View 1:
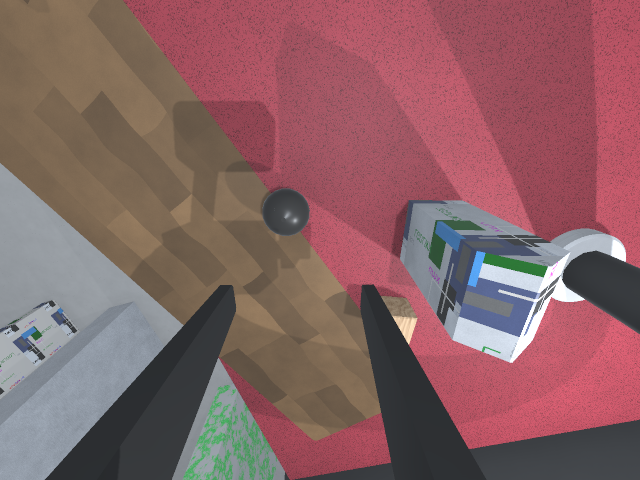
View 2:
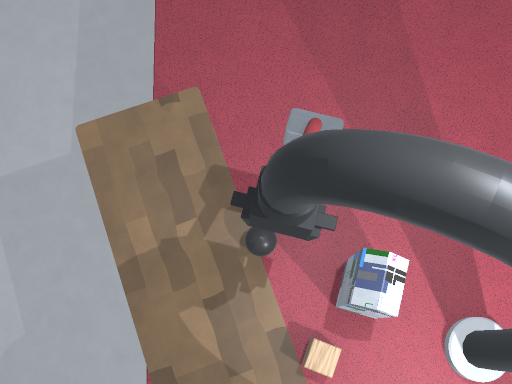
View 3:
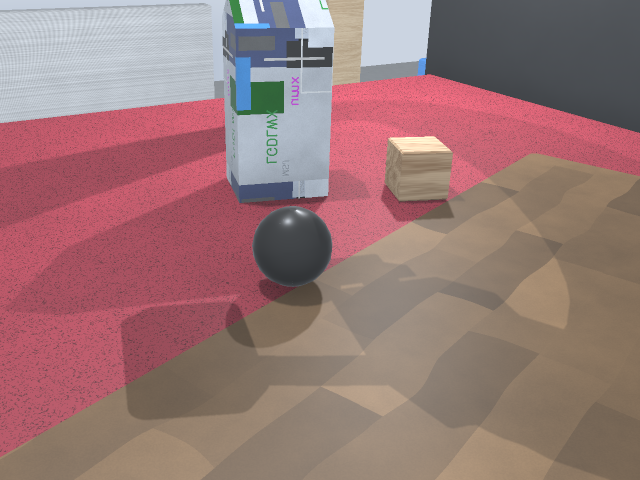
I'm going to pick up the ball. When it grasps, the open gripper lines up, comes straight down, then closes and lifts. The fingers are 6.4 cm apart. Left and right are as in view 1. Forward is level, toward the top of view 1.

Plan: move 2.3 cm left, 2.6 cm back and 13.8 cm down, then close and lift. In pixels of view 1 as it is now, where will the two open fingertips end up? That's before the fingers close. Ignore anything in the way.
(254, 239) and (316, 238)

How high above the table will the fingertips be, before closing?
3.0 cm

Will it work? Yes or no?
No

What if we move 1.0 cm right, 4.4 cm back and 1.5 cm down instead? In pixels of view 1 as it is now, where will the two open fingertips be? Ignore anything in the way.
(266, 341) and (369, 340)

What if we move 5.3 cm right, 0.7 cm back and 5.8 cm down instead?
(332, 257) and (420, 257)

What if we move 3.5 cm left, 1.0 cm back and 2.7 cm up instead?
(136, 353) and (287, 352)

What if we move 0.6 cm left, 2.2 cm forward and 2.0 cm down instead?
(228, 242) and (346, 242)
